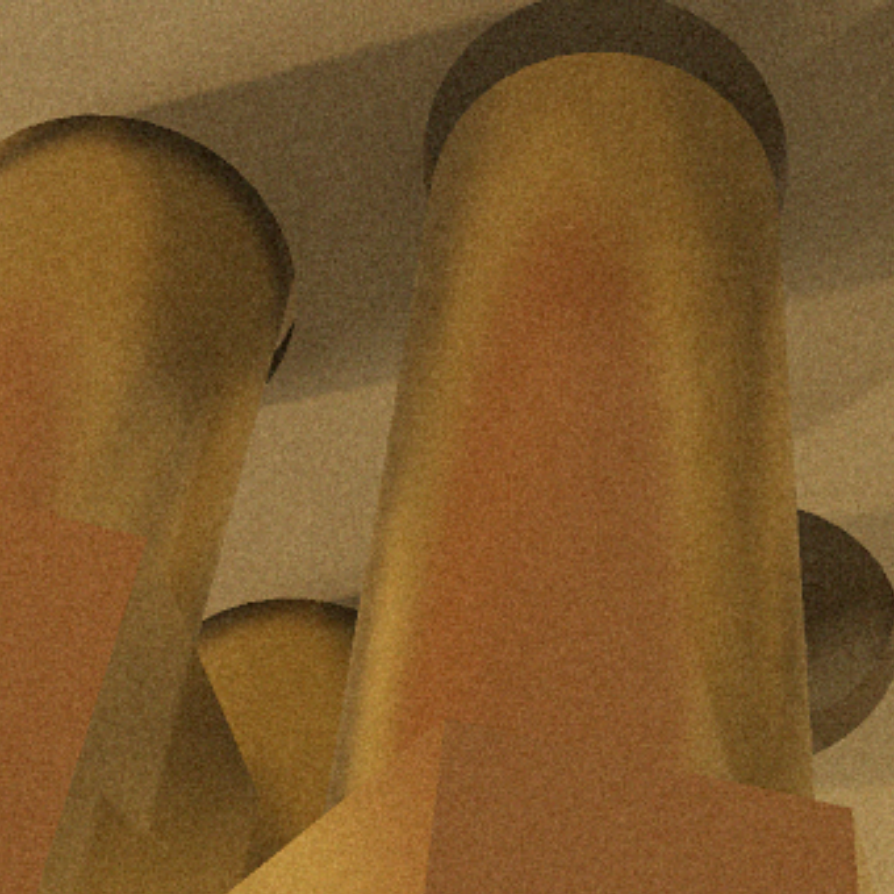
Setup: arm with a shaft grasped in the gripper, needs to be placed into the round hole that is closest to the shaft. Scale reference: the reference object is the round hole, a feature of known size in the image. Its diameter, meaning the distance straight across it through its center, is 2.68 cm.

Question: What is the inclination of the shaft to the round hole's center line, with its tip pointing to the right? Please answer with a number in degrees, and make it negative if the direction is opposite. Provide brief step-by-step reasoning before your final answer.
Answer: Tip at [605, 203]
50 mm back along its center line: [583, 607]
If it were straight, that would be at [586, 576]
The difference has a component of 1.8 px to the left
At about 17.74 px/mm, that's 1.8 / 17.74 = 0.1 mm
Its rear end leans asin(0.1 / 50) = 0° that way
=> 0
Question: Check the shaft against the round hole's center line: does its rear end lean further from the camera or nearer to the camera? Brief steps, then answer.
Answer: If it were straight, the shaft would be seen about 24° from end-on
It's seen about 27° from end-on
Its rear end leans 27 - 24 = 3° further from the camera, so its tip points nearer to the camera
=> further
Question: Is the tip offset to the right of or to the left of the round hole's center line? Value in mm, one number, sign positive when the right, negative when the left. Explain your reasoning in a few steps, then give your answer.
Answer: Tip at [605, 203], round hole at [605, 169]
Gap along the axis ≈ 4.7 mm
Pushed straight in, it lands at [606, 177]
Its miss has a component of 1.2 px to the right
Scale that way ≈ 13.66 px/mm
Offset = 1.2 / 13.66 = 0.1 mm
=> 0.1
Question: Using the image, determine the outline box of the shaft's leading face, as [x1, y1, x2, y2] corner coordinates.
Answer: [460, 68, 748, 330]
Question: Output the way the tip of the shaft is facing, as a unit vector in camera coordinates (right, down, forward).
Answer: [-0.01, -0.61, 0.79]
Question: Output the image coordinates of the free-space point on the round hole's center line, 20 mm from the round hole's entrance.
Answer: [599, 290]
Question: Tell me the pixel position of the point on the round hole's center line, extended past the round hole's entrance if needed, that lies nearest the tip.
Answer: [604, 195]
